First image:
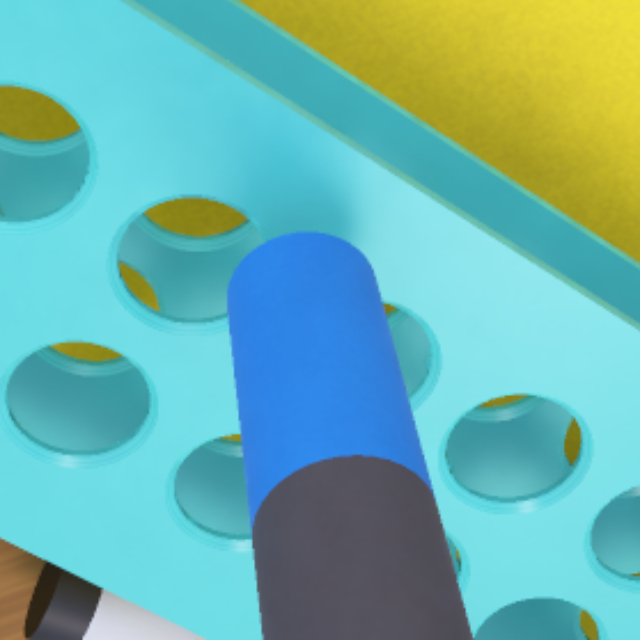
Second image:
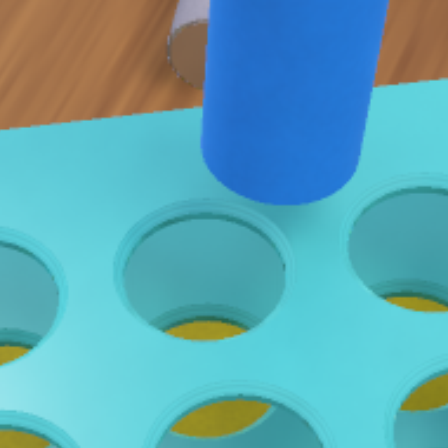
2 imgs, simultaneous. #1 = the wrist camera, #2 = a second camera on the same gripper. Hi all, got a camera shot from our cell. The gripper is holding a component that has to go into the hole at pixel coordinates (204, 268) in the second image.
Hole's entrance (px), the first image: (192, 267)

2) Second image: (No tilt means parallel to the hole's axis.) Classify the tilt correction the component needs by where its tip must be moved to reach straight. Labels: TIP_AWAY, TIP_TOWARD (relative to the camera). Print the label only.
TIP_AWAY

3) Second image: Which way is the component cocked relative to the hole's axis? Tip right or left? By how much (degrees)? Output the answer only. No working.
3° left

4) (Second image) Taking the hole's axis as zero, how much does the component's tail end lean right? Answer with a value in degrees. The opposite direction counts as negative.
3
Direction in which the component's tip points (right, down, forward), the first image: [-0.12, -0.45, 0.88]
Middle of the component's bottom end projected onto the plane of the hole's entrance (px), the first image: (298, 256)
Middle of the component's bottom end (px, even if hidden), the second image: (278, 164)
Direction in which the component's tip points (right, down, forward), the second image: [-0.05, 0.52, 0.85]
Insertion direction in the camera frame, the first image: [-0.04, -0.45, 0.89]
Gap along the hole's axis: 4.4 mm
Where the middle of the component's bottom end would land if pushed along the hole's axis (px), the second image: (276, 200)

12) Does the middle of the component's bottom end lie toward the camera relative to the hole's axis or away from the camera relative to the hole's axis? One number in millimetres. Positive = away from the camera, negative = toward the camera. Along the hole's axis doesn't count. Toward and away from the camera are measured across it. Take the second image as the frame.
7.8

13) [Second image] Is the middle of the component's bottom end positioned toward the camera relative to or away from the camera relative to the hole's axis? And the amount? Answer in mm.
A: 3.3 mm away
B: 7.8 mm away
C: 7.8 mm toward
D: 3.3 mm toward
B
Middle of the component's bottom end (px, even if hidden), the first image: (299, 283)
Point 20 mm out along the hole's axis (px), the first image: (182, 403)
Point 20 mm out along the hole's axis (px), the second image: (201, 95)
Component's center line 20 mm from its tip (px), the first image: (327, 427)
